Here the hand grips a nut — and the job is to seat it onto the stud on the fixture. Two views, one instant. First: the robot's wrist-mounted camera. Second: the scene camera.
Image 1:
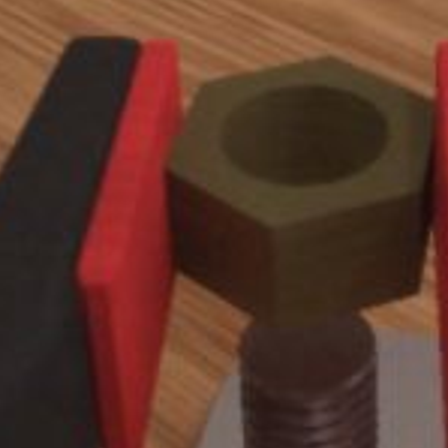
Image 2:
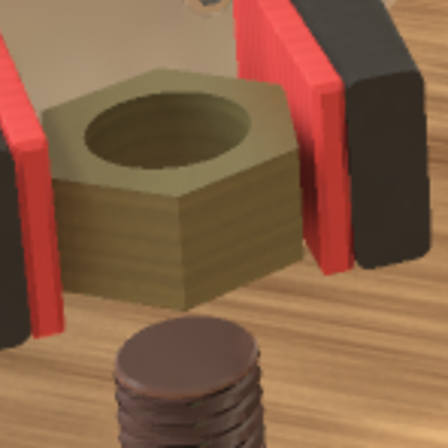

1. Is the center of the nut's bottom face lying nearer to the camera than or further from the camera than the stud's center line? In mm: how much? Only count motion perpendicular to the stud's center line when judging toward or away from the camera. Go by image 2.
0.7 mm nearer
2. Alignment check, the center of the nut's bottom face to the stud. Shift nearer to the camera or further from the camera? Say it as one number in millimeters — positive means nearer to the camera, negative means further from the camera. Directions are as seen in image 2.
-0.7
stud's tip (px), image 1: (307,342)
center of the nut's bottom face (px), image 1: (308,237)
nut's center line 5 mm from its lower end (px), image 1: (306,176)
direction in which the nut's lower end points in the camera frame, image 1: [0.00, 0.88, 0.48]
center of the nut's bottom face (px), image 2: (175,243)
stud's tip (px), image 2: (186,351)
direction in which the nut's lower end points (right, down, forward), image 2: [-0.01, 0.94, 0.34]
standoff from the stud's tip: 8.8 mm
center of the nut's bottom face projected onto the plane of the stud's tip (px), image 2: (184,357)
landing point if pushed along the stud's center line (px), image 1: (311,335)
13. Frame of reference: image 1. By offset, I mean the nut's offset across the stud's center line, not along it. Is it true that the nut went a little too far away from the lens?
Yes
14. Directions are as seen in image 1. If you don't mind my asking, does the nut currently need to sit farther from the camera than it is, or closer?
closer
